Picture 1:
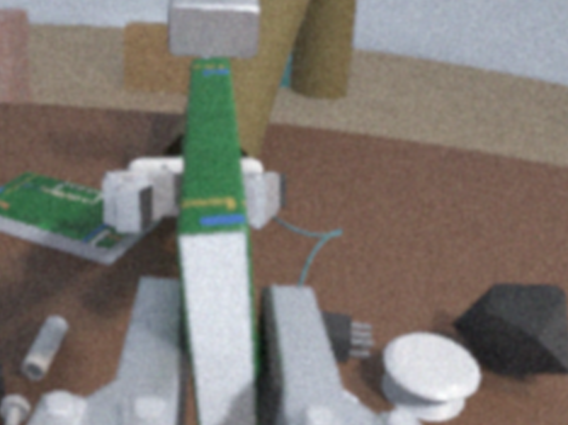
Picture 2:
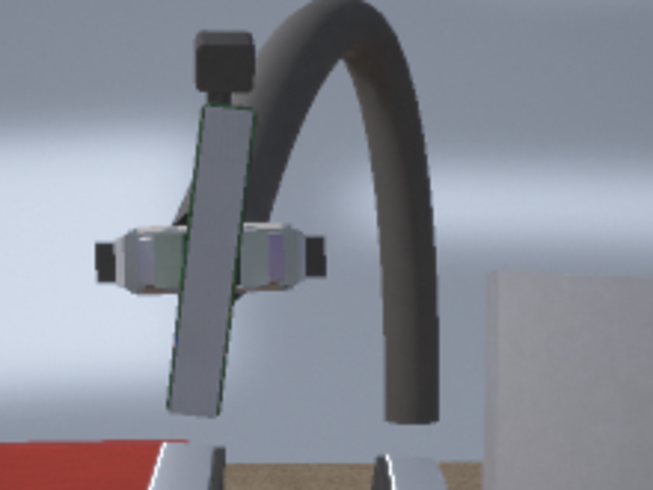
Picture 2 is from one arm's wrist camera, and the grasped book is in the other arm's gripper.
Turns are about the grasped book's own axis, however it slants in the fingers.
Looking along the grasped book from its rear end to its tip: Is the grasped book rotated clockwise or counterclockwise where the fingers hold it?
Counterclockwise
